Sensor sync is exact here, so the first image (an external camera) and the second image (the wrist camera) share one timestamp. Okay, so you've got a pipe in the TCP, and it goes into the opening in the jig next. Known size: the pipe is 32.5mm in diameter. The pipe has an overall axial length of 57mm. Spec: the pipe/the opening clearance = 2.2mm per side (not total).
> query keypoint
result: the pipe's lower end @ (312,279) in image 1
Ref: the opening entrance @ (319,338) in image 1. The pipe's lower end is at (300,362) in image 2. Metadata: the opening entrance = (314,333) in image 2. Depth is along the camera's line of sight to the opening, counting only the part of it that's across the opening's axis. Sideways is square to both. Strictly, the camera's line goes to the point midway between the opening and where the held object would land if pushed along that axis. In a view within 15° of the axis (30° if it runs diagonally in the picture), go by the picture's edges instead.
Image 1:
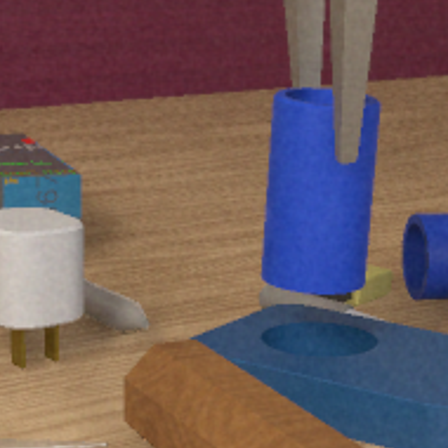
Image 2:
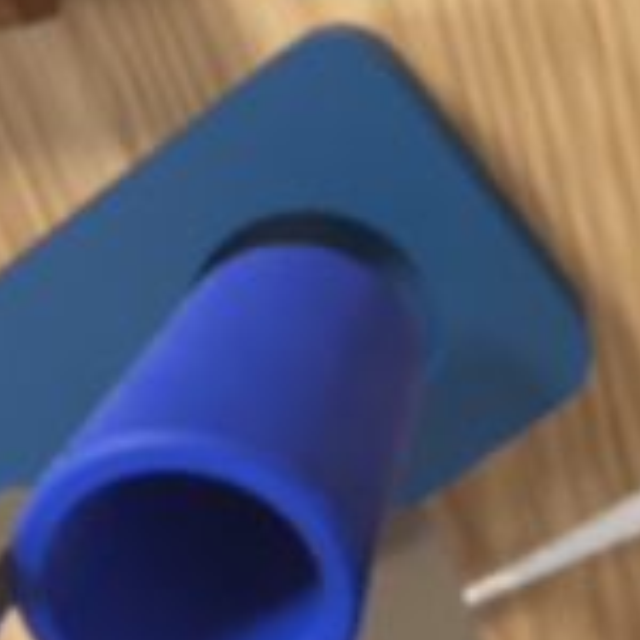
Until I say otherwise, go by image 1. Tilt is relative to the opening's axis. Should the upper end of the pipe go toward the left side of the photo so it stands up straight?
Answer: Yes

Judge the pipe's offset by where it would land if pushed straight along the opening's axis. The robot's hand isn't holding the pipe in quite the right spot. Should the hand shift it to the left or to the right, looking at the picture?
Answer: It should shift it to the right.

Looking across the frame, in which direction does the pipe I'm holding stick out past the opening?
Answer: To the left.
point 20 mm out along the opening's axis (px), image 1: (321,277)
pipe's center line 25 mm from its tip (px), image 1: (319,201)
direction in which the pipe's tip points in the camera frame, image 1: [-0.07, 0.95, 0.30]
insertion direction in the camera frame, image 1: [-0.03, 0.96, 0.28]
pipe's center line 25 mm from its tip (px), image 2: (259,443)
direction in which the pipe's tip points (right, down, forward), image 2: [-0.02, -0.39, 0.92]
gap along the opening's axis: 19.4 mm
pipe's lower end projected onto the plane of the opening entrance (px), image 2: (321,316)
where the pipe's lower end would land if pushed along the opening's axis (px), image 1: (310,338)
